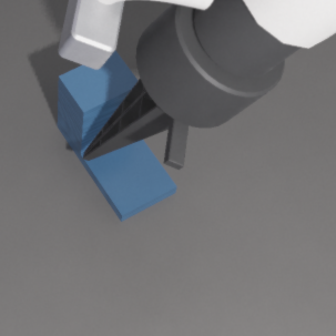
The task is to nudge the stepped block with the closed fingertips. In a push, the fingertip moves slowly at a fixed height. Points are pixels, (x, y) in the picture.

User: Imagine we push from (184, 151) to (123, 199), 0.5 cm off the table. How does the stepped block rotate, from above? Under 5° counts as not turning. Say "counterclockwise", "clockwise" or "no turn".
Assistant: clockwise
